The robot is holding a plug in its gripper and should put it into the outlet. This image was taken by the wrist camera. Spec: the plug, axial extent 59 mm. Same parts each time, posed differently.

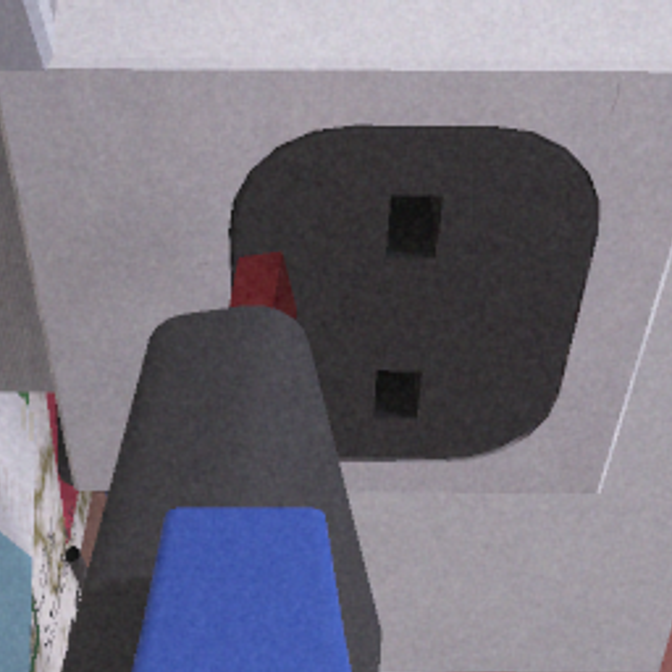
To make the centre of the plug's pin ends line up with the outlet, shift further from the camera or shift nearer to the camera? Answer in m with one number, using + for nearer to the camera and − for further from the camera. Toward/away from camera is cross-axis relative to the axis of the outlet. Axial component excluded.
-0.001
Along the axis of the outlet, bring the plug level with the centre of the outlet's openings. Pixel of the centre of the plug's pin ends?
[295, 315]
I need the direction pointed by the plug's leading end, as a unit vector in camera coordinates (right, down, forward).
[0.09, -0.75, 0.65]

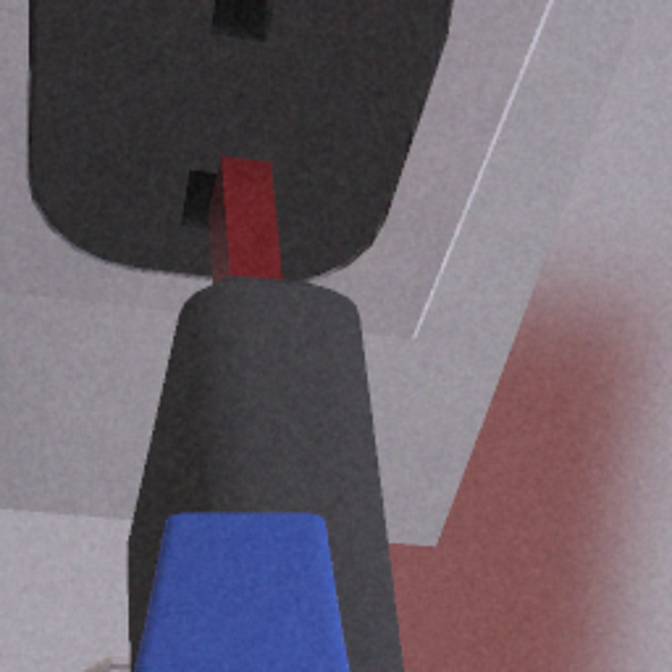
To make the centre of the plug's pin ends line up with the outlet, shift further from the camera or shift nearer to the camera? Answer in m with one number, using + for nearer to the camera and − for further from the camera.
0.006
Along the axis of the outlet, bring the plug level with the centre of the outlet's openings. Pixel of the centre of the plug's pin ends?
[217, 162]
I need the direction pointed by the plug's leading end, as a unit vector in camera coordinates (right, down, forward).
[-0.08, -0.91, 0.42]

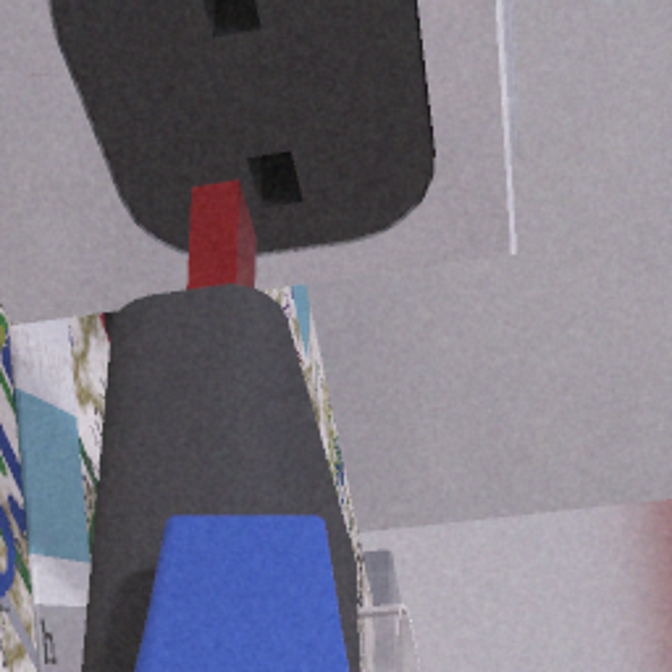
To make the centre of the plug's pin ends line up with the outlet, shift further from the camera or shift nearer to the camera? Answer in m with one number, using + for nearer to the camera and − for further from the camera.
0.000
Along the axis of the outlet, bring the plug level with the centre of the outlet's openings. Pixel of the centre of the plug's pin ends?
[256, 95]
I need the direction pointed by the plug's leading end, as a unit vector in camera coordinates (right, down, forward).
[0.00, -0.87, 0.49]

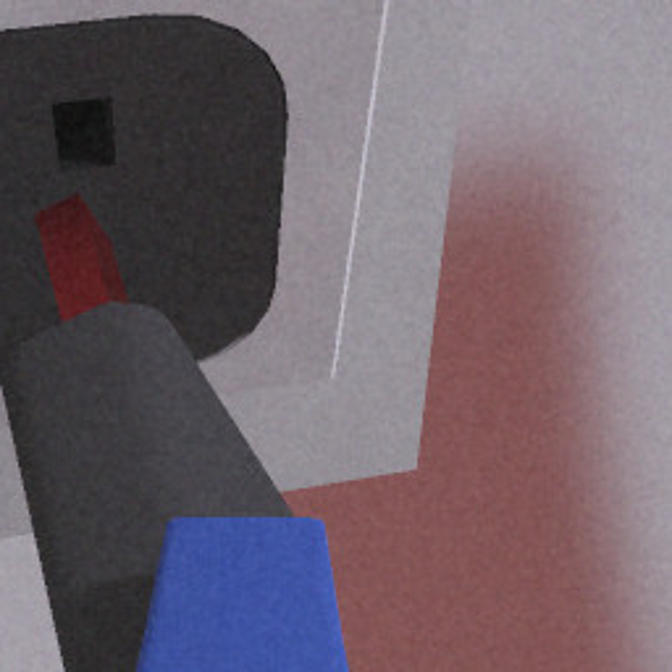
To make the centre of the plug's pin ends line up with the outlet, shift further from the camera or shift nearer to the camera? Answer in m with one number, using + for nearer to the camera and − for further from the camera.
0.002
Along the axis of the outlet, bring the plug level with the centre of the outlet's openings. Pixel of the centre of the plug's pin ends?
[111, 241]
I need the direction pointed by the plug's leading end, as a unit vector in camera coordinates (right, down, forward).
[-0.27, -0.86, 0.44]

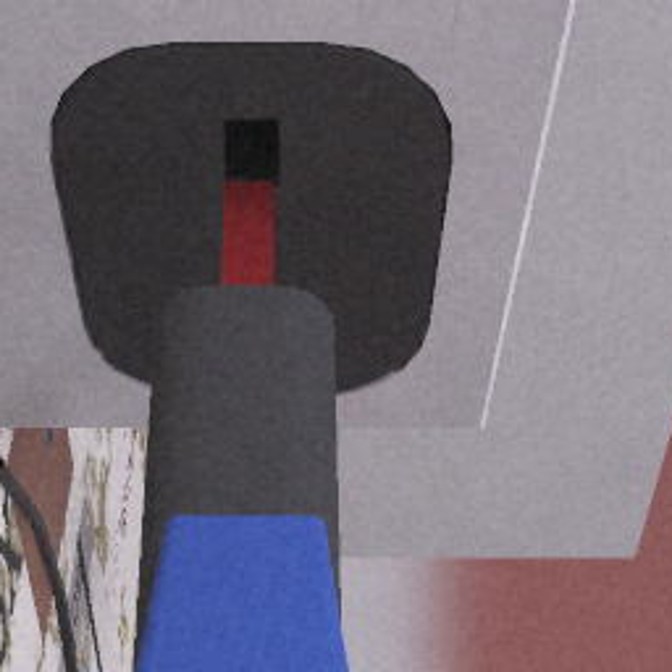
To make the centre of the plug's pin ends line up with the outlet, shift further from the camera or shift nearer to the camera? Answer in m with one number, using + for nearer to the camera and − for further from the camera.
0.000
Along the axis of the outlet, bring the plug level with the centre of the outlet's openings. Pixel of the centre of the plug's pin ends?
[253, 248]
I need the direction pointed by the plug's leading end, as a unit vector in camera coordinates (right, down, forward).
[0.00, -0.87, 0.49]

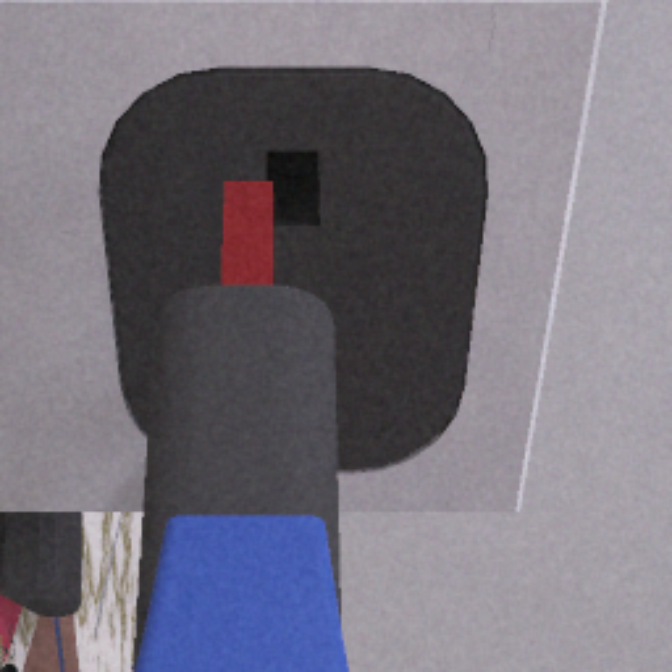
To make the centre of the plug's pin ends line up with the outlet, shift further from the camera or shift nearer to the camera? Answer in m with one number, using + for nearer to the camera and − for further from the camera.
-0.003
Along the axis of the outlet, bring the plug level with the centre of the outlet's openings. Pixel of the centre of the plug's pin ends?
[253, 270]
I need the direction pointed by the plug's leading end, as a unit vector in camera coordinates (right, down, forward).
[0.00, -0.87, 0.49]

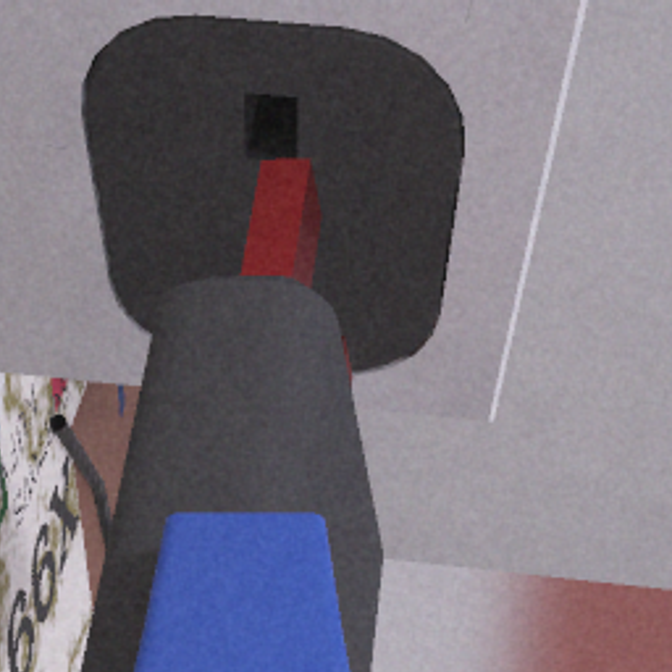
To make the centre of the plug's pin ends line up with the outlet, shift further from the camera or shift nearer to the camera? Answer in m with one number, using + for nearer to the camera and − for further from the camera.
-0.006
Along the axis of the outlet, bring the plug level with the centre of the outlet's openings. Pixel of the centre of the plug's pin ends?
[327, 180]
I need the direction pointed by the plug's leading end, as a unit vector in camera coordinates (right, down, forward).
[0.13, -0.90, 0.42]
